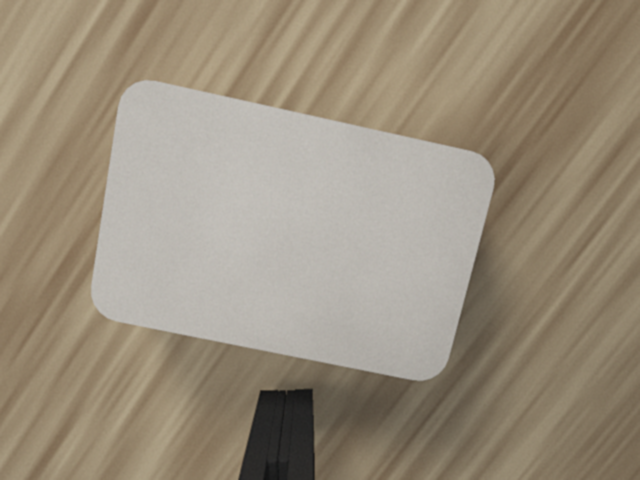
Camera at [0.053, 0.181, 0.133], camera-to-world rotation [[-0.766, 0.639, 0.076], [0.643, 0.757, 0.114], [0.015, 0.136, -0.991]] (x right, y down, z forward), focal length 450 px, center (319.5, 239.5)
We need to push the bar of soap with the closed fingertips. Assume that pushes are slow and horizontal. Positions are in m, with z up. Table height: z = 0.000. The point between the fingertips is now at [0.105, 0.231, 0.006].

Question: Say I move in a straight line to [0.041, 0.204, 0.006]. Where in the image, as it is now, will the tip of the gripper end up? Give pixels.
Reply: [397, 211]

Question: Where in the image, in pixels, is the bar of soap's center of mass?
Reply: [293, 231]

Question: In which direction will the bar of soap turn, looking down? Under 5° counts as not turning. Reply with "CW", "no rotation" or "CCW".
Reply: CCW

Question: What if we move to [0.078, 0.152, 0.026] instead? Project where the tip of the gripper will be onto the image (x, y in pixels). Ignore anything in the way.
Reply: [148, 152]
